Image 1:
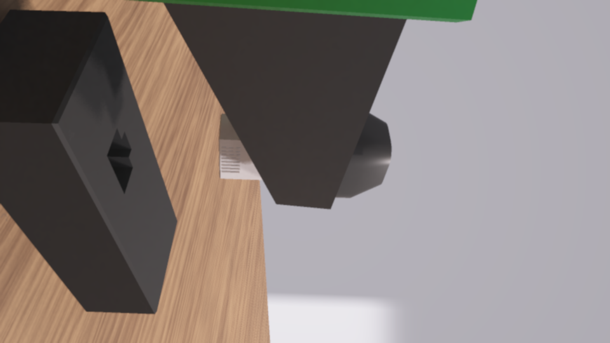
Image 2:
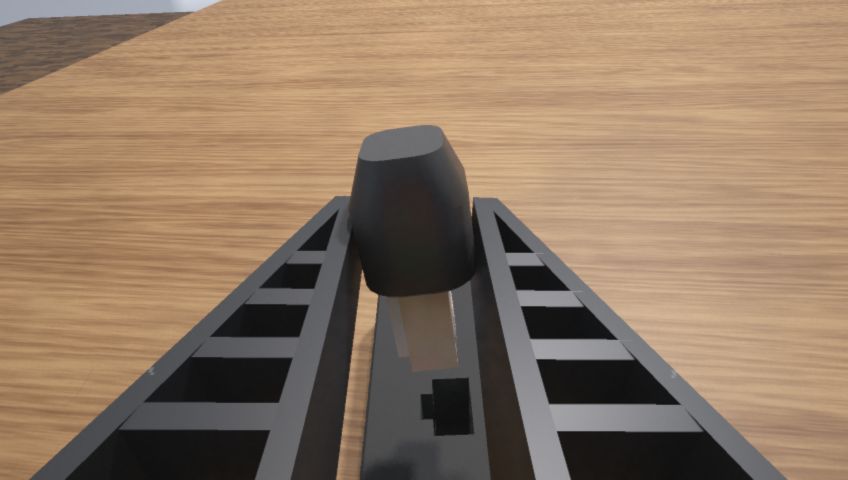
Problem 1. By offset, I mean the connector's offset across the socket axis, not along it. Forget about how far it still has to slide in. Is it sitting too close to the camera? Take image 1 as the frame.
Yes

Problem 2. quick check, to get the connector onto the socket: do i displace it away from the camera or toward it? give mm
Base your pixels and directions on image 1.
away from the camera, 1 mm

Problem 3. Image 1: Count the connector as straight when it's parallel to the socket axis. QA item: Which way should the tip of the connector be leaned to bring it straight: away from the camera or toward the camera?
The tip should be leaned 8° away from the camera.

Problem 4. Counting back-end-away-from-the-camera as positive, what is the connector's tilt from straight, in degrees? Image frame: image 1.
8 degrees

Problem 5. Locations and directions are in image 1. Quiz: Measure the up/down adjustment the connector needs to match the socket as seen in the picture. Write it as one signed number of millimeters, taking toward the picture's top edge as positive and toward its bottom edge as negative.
-4 mm
